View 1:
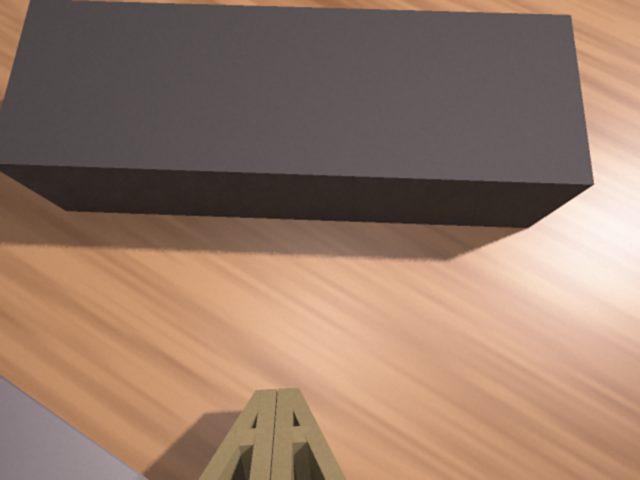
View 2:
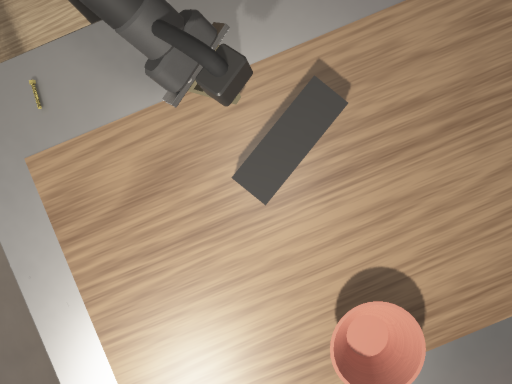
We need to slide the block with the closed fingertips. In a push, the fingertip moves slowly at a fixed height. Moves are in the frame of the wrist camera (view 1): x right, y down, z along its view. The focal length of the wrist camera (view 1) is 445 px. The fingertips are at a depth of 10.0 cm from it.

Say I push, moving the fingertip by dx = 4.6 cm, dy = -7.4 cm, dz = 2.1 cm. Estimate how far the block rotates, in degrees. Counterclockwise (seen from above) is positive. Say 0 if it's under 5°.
24

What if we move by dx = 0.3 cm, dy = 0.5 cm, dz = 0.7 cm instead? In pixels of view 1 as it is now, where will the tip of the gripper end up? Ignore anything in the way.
[295, 417]

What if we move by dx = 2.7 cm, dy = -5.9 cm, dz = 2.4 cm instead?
[383, 163]

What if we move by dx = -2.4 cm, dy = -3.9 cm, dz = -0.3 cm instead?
[167, 233]
